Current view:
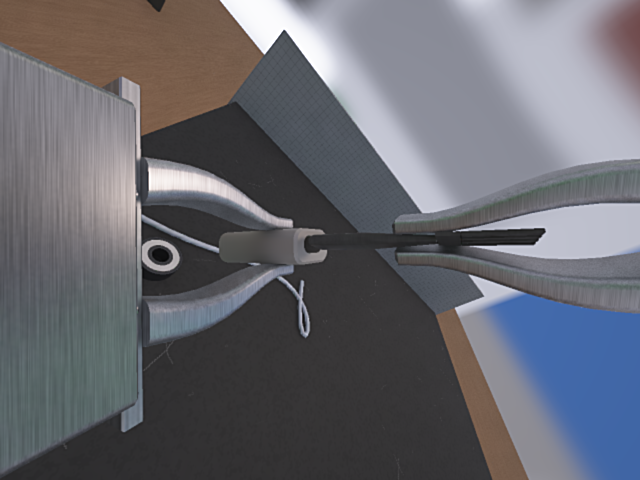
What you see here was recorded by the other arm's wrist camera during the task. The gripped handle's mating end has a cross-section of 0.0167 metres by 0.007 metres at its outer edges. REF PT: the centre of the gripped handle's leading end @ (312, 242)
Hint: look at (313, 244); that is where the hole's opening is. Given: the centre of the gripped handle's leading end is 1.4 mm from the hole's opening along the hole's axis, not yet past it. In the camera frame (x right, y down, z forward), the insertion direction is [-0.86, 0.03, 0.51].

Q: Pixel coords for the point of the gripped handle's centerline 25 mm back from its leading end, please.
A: (348, 241)

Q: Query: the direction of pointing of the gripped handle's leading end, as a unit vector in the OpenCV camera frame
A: [-0.86, 0.03, 0.51]

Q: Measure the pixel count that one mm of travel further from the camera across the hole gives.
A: 0.8

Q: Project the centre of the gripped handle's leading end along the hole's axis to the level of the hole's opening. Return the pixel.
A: (310, 242)

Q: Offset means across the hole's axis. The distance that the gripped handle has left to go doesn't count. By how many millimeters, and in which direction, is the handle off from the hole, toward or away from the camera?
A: 3 mm toward the camera

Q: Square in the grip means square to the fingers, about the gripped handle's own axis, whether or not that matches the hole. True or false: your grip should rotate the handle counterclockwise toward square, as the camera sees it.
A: True

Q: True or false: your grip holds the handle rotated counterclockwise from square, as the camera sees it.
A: False

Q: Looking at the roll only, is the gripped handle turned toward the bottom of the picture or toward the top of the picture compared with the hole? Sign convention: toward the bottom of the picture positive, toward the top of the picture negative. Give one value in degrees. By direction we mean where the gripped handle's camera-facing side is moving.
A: -15.6

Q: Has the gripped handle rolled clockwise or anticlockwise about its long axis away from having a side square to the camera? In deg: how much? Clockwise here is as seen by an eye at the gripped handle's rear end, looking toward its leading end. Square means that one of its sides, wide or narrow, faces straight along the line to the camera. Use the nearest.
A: 16.0° clockwise

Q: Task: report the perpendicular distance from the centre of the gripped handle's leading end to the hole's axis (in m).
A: 0.003
